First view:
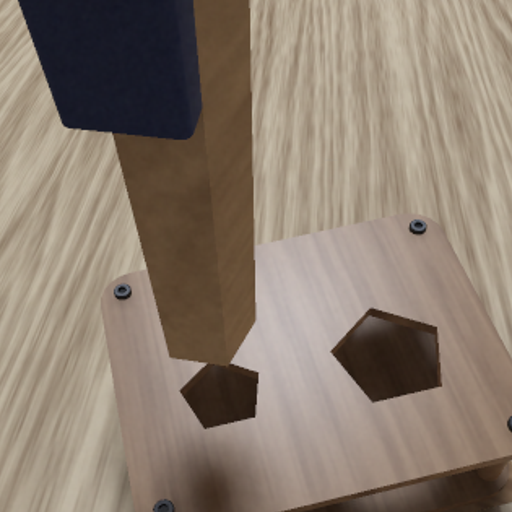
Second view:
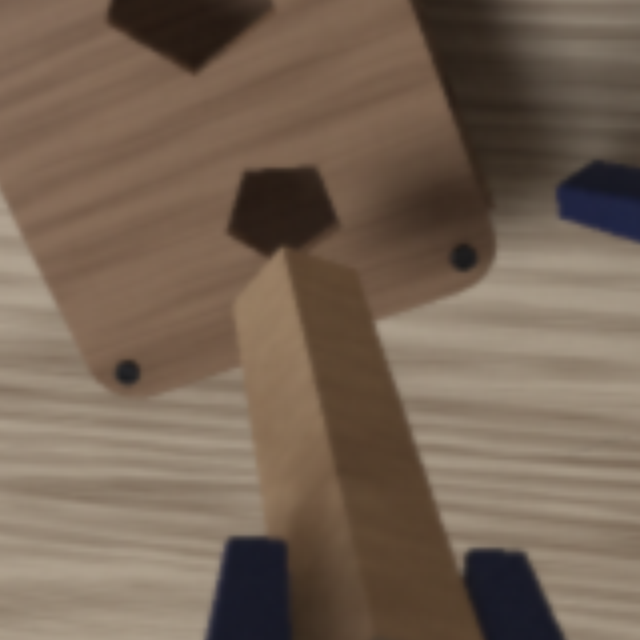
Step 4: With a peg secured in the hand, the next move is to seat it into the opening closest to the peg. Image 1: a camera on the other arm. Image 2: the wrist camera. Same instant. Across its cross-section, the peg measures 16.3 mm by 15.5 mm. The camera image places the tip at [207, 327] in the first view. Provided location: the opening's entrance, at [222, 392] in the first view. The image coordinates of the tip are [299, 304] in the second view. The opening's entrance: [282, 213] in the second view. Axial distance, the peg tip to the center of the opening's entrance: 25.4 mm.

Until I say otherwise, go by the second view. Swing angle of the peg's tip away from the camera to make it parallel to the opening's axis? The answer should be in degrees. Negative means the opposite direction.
-1
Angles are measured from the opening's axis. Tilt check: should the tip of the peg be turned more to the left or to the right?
right
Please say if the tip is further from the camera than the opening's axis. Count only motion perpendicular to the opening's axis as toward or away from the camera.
yes
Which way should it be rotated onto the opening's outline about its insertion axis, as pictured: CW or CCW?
CCW
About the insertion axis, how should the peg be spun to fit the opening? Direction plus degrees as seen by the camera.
CCW 24°
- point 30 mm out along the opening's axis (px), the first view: [209, 305]
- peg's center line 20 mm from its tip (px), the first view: [197, 257]
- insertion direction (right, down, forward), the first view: [0.06, 0.52, 0.85]
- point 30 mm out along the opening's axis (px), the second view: [290, 317]
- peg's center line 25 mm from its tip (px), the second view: [325, 409]
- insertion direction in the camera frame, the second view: [0.02, -0.34, 0.94]
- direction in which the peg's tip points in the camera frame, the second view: [-0.05, -0.32, 0.95]
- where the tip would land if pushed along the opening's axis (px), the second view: [291, 217]
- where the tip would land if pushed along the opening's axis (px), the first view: [218, 398]
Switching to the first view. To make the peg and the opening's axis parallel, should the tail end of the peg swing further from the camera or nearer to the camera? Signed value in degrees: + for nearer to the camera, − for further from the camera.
-4
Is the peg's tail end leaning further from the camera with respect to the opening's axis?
no
